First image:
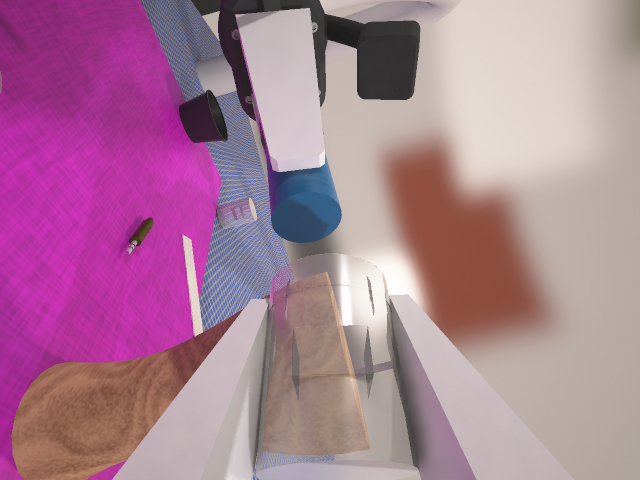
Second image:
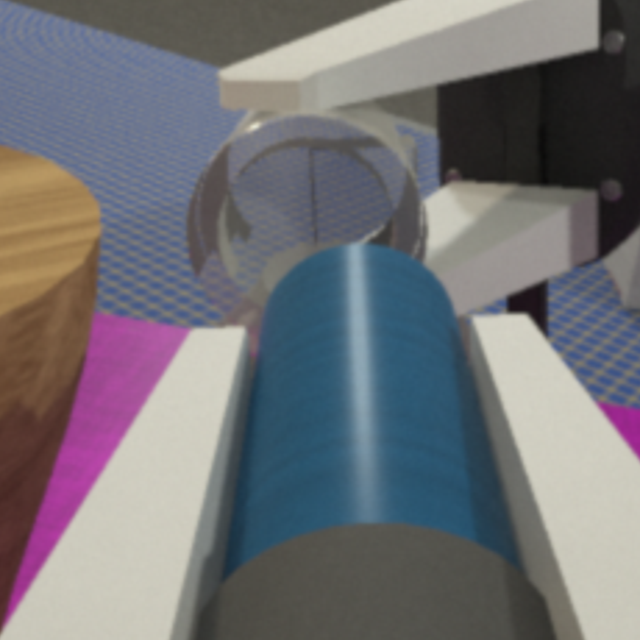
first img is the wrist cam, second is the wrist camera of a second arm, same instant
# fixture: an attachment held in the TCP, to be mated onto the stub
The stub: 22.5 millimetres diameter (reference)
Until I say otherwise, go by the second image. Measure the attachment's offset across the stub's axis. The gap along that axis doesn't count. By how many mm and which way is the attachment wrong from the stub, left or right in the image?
6.6 mm left
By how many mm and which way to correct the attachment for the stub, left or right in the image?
6.6 mm right
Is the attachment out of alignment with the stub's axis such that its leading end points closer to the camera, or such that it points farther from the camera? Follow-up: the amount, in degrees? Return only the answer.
Closer, 7°
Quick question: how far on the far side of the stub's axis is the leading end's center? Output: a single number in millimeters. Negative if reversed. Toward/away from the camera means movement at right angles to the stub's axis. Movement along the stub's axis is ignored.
-2.6
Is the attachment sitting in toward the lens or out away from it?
in
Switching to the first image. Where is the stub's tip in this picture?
[306, 219]
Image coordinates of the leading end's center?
[328, 289]
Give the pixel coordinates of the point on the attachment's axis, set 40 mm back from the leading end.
[335, 449]
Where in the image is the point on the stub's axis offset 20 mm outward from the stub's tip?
[315, 269]
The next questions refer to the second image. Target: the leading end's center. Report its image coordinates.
[306, 234]
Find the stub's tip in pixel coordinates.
[359, 334]
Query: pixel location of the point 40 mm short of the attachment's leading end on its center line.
[316, 174]
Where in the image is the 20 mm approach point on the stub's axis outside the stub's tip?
[355, 261]
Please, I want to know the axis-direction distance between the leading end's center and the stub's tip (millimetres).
22.9 mm
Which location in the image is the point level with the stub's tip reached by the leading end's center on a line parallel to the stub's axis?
[301, 312]
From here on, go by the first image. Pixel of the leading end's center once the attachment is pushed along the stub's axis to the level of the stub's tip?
[317, 231]
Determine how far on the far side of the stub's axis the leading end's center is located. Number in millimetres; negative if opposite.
6.6
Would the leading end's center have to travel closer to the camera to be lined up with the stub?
Yes
